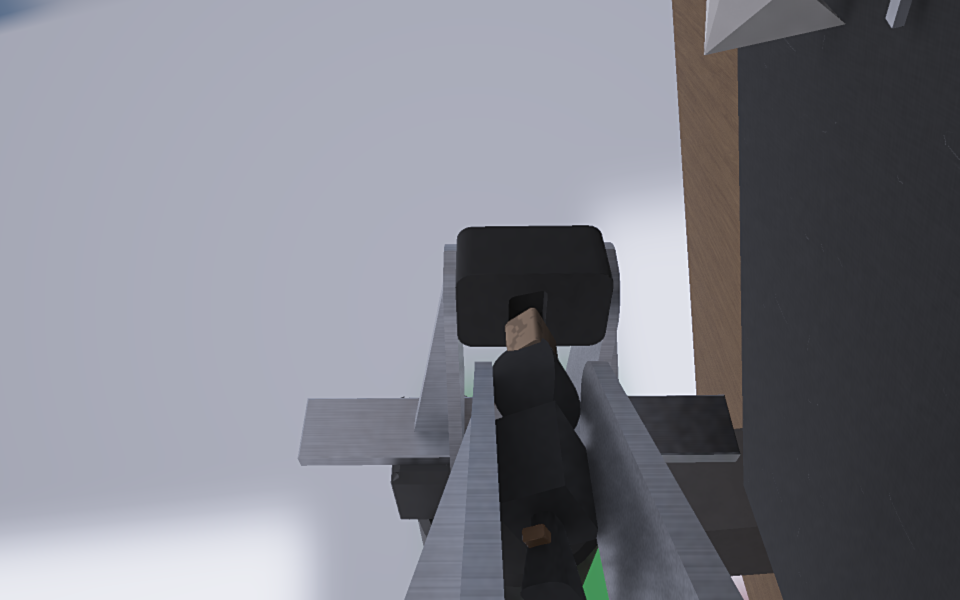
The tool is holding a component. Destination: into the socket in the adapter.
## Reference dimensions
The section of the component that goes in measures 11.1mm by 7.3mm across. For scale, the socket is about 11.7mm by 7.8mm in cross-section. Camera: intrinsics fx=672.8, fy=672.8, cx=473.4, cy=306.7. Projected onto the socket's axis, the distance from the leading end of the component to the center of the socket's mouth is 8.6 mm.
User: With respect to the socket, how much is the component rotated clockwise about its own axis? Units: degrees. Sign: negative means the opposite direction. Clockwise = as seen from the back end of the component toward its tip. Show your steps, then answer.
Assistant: Across its tip, its midline runs from (513, 336) to (545, 324)
Matched to the socket, that would run from (511, 330) to (546, 330)
So it's rolled about 26° anticlockwise
Final answer: -26
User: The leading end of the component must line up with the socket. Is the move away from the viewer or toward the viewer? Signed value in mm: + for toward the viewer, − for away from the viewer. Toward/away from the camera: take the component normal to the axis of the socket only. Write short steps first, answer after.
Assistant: Tip at (529, 330), socket at (527, 312)
Gap along the axis ≈ 8.6 mm
Pushed straight in, it lands at (526, 300)
Its miss has a component of 11.5 px toward the viewer
Scale that way ≈ 3.56 px/mm
Offset = 11.5 / 3.56 = 3.2 mm
Final answer: -3.2
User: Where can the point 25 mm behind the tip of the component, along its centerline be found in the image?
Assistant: (539, 435)
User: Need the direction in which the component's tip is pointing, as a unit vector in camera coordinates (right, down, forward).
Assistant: [-0.01, -0.68, 0.74]
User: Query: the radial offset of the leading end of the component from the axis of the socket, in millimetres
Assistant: 3.2
